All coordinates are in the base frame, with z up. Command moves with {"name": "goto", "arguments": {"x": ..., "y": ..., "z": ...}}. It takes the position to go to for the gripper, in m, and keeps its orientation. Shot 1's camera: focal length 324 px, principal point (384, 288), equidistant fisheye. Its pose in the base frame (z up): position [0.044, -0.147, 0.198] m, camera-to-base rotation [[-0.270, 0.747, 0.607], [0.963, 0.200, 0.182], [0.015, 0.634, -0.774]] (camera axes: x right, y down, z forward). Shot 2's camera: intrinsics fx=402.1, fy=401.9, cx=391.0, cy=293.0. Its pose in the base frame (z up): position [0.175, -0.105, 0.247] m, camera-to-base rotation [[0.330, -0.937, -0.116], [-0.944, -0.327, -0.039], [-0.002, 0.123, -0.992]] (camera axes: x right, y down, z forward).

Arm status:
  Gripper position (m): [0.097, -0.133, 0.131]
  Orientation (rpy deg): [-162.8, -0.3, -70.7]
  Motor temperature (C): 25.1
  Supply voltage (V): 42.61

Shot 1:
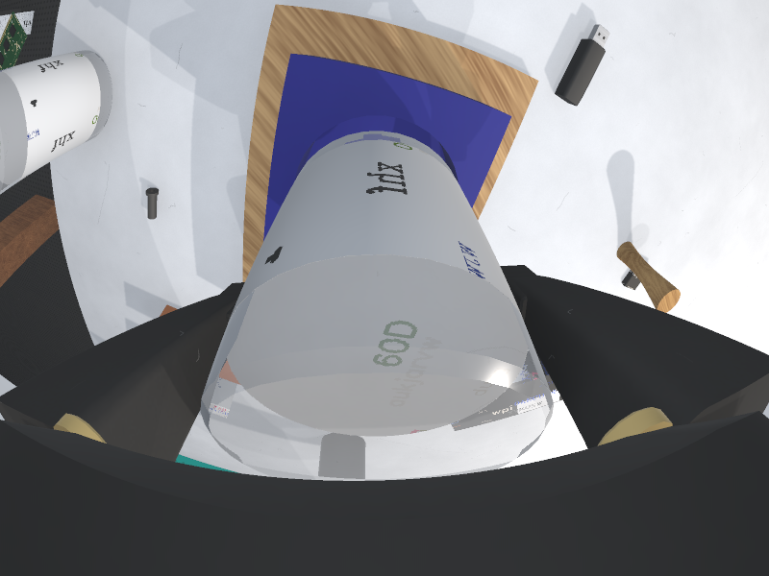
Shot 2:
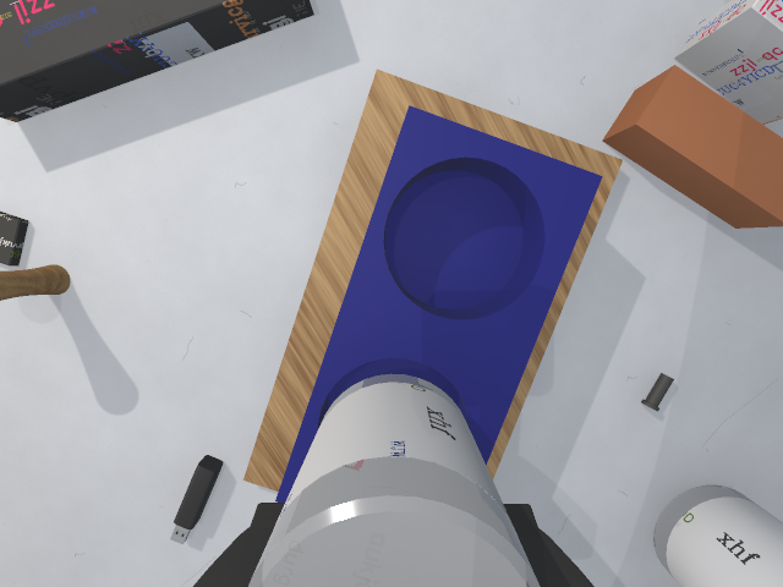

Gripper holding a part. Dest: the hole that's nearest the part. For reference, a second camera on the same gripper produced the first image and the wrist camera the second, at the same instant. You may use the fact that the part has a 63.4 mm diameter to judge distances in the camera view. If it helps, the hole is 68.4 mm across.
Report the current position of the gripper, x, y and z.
[0.097, -0.133, 0.131]
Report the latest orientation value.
[-162.8, -0.3, -70.7]
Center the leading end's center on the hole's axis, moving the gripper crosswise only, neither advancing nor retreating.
{"name": "goto", "arguments": {"x": 0.097, "y": -0.133, "z": 0.131}}
